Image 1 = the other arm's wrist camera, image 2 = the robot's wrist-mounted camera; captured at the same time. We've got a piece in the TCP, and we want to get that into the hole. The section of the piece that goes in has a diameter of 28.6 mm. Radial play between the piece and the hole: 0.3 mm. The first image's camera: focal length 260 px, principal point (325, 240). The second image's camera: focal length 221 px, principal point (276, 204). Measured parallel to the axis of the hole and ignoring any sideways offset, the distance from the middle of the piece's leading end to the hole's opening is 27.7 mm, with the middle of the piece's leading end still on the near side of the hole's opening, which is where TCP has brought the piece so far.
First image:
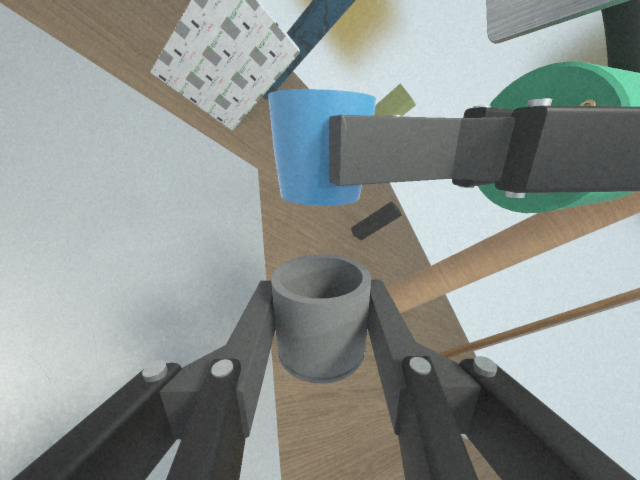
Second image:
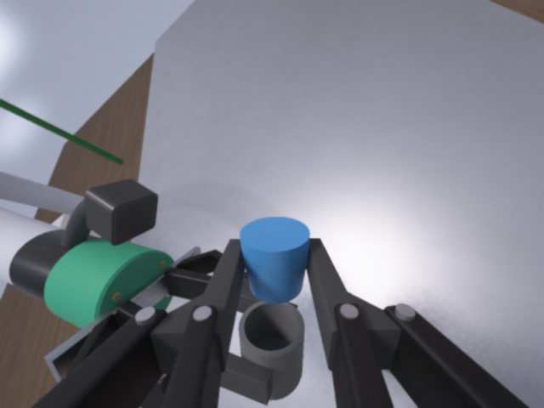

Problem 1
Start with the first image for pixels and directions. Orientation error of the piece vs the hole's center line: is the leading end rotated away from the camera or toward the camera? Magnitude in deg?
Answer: 0 degrees
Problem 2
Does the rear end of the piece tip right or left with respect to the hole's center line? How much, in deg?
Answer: 2 degrees right
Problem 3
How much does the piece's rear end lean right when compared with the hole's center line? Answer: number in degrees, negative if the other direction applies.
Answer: 2
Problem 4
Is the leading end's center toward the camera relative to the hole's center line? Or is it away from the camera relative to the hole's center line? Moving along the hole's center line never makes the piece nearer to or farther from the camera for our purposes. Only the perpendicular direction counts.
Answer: Away
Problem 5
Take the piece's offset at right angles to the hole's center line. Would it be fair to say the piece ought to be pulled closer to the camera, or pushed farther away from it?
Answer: pulled
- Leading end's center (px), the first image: (320, 195)
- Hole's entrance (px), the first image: (321, 274)
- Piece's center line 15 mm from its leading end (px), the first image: (321, 147)
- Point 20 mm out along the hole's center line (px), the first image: (320, 221)
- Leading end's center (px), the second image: (276, 283)
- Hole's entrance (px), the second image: (271, 324)
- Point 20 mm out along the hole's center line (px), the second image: (271, 294)
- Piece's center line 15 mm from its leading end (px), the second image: (275, 257)
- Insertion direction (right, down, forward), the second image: [0.01, 0.93, 0.36]
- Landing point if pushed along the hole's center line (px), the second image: (276, 325)
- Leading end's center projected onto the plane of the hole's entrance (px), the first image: (320, 271)
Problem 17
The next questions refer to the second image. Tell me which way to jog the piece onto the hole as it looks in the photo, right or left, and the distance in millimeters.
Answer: Left, 3 millimeters
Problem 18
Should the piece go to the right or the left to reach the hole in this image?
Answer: The left
